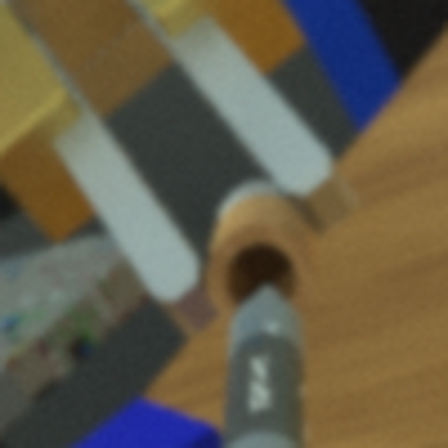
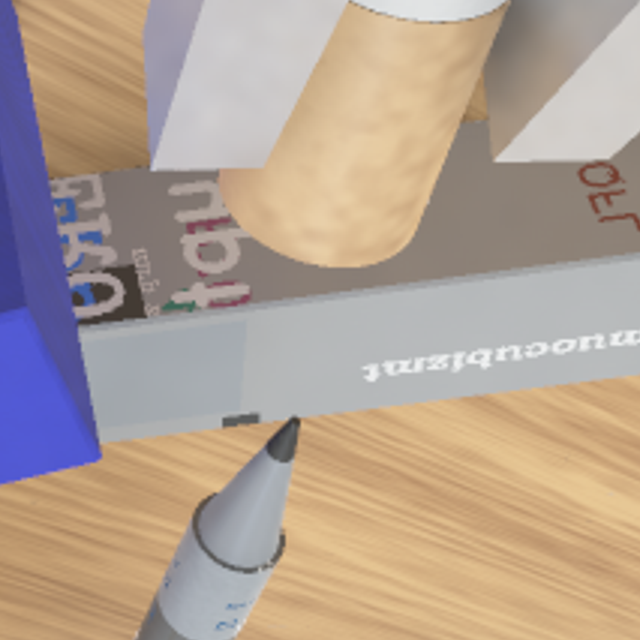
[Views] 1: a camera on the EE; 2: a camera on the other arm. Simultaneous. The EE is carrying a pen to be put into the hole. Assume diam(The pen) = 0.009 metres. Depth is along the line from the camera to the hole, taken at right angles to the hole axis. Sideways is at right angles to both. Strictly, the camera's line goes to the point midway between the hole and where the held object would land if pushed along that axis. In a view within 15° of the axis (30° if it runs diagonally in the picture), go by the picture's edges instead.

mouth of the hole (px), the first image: (261, 279)
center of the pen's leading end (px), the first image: (268, 286)
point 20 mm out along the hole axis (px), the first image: (257, 310)
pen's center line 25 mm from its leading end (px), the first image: (266, 346)
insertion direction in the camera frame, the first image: [0.02, -0.42, 0.91]
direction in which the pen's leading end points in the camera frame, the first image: [0.01, -0.49, 0.87]
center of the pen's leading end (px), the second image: (295, 420)
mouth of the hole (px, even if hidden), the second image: (317, 194)
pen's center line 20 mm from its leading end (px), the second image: (235, 536)
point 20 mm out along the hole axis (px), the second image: (261, 354)
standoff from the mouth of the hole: 25.4 mm
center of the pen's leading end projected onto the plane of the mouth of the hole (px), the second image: (372, 221)
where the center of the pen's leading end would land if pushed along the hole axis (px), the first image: (271, 248)
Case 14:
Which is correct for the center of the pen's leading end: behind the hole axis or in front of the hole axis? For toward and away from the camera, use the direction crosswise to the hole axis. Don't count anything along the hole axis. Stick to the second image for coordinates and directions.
in front
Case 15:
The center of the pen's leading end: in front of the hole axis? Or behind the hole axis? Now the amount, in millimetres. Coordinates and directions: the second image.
0.9 mm in front
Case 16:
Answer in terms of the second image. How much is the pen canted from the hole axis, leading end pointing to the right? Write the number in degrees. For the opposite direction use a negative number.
4
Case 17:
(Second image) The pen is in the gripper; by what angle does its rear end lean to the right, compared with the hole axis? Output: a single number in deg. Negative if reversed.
-4
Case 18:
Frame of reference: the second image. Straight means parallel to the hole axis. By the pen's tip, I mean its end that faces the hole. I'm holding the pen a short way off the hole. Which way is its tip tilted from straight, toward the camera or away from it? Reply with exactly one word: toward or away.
toward
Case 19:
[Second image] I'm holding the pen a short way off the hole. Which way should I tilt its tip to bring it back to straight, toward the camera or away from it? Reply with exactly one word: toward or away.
away
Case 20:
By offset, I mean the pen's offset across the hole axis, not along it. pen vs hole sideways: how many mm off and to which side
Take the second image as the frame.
4.7 mm, right
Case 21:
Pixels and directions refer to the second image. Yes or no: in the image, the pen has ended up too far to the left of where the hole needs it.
No
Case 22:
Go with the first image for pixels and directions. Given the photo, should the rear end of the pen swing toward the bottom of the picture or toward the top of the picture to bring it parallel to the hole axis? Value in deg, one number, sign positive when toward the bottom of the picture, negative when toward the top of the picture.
-5
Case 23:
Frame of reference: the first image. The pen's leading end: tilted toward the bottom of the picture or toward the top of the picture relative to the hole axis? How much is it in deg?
5° up
